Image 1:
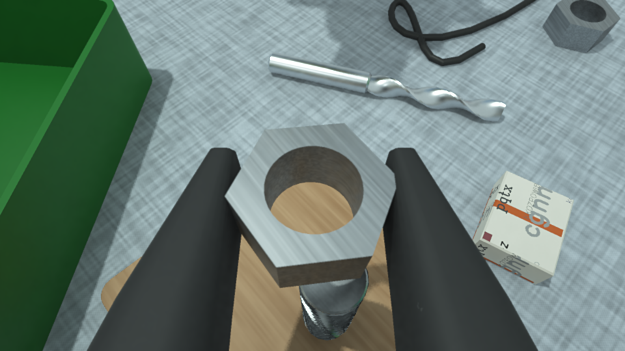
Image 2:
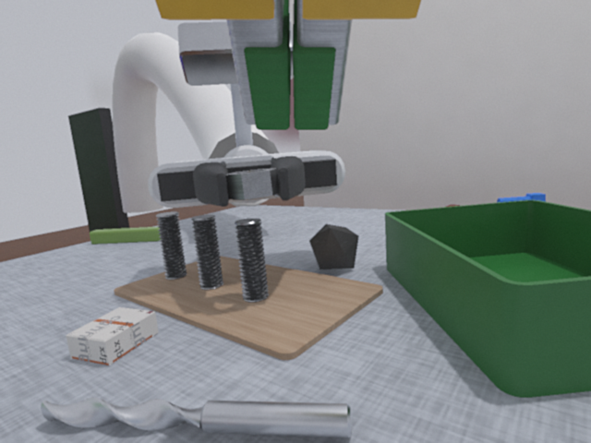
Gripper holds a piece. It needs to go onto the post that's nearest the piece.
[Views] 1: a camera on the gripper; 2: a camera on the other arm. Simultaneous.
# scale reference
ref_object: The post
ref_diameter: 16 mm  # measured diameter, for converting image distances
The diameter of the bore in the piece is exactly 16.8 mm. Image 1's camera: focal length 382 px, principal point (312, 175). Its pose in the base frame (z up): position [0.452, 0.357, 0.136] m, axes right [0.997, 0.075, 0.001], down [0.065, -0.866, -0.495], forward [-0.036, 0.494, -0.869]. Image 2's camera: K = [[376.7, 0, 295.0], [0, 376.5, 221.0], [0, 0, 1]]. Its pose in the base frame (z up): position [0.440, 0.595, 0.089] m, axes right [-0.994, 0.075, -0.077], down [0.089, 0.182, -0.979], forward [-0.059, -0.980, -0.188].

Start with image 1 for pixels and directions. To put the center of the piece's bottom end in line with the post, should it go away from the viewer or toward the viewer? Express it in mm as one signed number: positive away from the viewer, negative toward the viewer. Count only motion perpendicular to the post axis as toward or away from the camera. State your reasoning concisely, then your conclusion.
Image 1: lower end at (311, 219), post at (333, 277)
Image 2: lower end at (254, 196), post at (247, 220)
Let g be the gap along the axis, d the offset away from image 1's camera, and s the offset to the right in image 1
s ≈ -5.6 mm
In image 1 it looks 10.2 mm out along the axis: 0.26 g + 0.96 d + 0.12 s = 10.2
In image 2 it looks 12.9 mm out along the axis: 0.98 g - 0.17 d + 0.01 s = 12.9
Solving: g = 14.5 mm, d = 7.4 mm
Answer: -7.4
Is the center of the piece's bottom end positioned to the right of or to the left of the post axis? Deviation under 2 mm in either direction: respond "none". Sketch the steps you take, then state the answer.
Lower end at (311, 219), post at (333, 277)
Gap along the axis ≈ 14.5 mm
Pushed straight on, it lands at (311, 243)
Its miss has a component of 24.7 px to the left
Scale that way ≈ 4.41 px/mm
Offset = 24.7 / 4.41 = 5.6 mm
Answer: Left
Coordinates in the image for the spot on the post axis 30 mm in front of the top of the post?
(343, 226)
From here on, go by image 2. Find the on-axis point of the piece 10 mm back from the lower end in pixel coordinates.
(252, 178)
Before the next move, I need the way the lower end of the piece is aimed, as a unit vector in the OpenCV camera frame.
[0.11, 0.98, 0.19]
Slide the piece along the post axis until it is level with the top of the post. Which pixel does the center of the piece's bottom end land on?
(257, 222)
